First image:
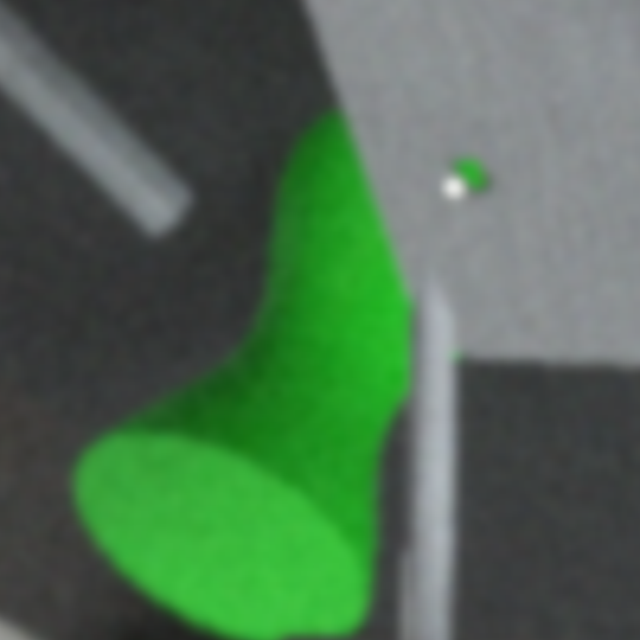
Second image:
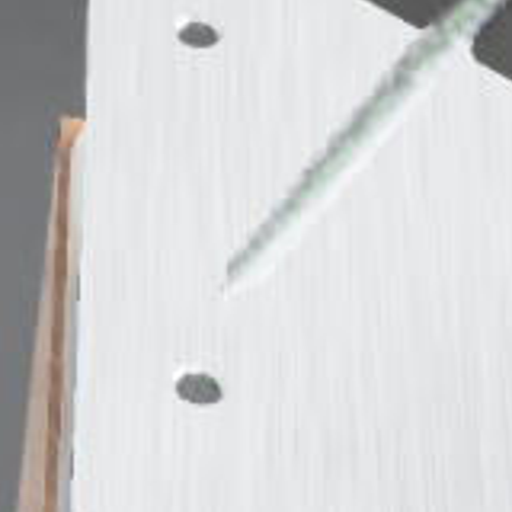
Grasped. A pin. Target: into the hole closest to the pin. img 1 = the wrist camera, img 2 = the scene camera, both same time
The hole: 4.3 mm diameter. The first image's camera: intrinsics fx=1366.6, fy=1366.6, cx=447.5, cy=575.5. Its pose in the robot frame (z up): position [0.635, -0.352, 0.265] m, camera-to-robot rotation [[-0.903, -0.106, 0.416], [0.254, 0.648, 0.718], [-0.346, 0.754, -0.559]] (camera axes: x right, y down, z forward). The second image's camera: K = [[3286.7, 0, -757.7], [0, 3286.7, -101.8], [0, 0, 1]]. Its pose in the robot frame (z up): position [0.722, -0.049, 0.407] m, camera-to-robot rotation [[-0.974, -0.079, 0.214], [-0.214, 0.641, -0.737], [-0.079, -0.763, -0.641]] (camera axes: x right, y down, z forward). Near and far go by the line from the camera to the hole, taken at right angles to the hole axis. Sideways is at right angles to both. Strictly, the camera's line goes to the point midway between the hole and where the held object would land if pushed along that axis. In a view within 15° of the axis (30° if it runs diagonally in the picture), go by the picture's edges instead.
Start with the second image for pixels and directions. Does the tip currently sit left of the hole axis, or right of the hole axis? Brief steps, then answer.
Tip at [221, 296], hole at [198, 384]
Gap along the axis ≈ 13.8 mm
Pushed straight in, it lands at [205, 393]
Its miss has a component of 8.4 px right
Scale that way ≈ 10.66 px/mm
Offset = 8.4 / 10.66 = 0.8 mm
Final answer: right
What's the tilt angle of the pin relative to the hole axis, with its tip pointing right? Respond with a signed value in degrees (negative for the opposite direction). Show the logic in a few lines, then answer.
Tip at [221, 296]
30 mm back along its center line: [369, 124]
If it were straight, that would be at [258, 67]
The difference has a component of 118.5 px right
At about 11.83 px/mm, that's 118.5 / 11.83 = 10.0 mm
Its tail end leans asin(10.0 / 30) = 19° that way, so its tip points left
Final answer: -19
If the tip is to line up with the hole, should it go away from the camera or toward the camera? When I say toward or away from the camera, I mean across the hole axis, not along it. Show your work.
The second image: tip at [221, 296], hole at [198, 384]
The first image: tip at [430, 272], hole at [469, 179]
Let g be the gap along the axis, d the offset away from the second image's camera, and s the offset to the right in the second image
s ≈ 0.8 mm
In the second image it looks 8.6 mm out along the axis: 0.67 g + 0.74 d = 8.6
In the first image it looks 9.4 mm out along the axis: 0.66 g - 0.63 d - 0.4 s = 9.4
Solving: g = 13.9 mm, d = -0.9 mm
Final answer: away
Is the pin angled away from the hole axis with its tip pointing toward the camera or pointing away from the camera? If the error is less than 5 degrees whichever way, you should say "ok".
away
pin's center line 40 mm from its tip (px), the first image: [426, 619]
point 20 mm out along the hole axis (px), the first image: [398, 304]
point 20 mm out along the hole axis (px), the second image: [221, 243]
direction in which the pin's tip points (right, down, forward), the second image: [-0.21, 0.60, 0.77]
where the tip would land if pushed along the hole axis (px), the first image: [477, 188]
